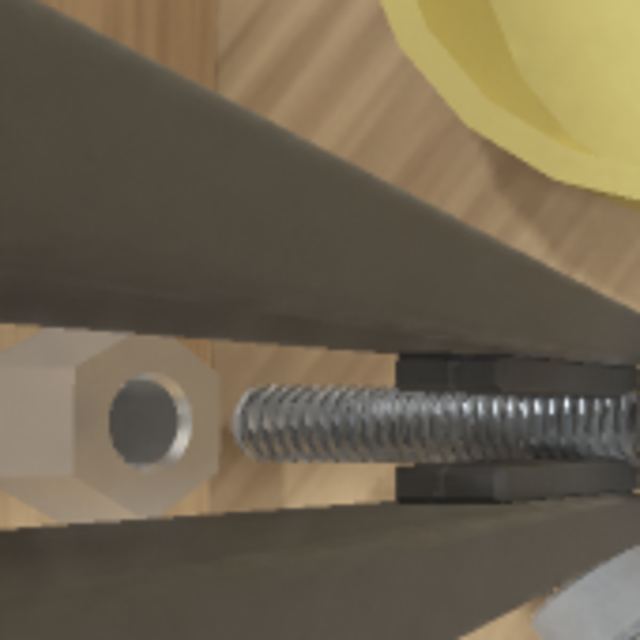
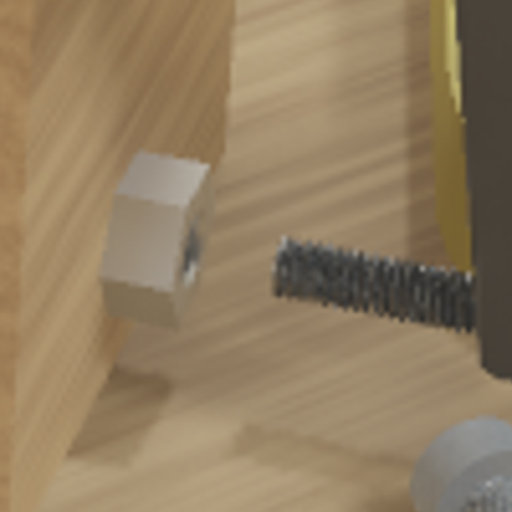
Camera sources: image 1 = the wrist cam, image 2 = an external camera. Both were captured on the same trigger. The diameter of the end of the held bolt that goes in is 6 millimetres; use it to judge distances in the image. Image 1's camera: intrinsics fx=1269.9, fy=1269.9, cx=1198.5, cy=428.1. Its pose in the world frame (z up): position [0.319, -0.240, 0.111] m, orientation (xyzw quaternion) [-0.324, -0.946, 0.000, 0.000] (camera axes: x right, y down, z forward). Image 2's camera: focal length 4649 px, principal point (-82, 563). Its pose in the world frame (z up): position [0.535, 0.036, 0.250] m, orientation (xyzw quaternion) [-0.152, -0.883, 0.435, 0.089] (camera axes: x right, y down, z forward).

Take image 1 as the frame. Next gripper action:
It's lined up and straight, so push it straight in.

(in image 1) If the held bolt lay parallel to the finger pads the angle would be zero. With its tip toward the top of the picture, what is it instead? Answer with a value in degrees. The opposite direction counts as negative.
0

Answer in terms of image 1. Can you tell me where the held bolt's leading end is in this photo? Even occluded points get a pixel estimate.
(258, 423)

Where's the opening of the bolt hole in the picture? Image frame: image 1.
(151, 422)

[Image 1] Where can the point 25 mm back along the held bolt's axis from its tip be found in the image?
(587, 427)

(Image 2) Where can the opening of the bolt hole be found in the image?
(193, 247)

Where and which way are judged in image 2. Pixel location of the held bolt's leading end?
(278, 265)

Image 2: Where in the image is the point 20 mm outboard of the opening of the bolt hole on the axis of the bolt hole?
(405, 290)

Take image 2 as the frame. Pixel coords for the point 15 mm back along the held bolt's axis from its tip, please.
(438, 297)

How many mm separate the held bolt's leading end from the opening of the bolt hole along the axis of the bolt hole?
8.0 mm

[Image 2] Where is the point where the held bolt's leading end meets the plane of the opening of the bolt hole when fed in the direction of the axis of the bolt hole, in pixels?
(193, 248)

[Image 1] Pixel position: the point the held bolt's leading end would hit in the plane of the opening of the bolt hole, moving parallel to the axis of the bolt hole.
(153, 422)
